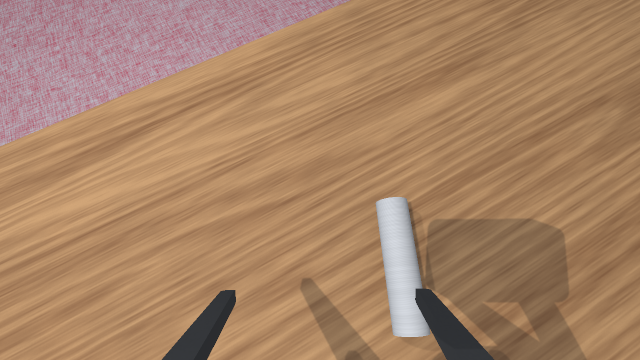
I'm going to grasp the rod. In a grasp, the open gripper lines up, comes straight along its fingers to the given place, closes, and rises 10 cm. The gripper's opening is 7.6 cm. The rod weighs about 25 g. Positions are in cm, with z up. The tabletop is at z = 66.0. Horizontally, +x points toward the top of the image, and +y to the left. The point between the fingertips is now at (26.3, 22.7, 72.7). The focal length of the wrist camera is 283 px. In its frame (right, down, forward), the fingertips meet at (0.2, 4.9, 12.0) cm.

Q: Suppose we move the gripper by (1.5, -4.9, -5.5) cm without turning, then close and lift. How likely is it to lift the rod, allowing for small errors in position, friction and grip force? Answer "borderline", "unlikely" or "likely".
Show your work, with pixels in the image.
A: Open fingertips: (341, 267) and (465, 266)
Their height above the table: 1.3 cm
Way in: clear.
The fingers overlap it by 1.1 cm from their tips.
Width at the pads: 2.0 cm
Once gripped, the pads press on it about 5° from head-on.
Weight: about 25 g
Center of mass: (400, 262)
The pads can hold that.
Answer: likely

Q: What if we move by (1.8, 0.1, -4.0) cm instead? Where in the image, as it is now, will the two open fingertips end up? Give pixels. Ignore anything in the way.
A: (257, 260) and (388, 258)

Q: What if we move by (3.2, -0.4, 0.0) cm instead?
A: (251, 221) and (415, 219)
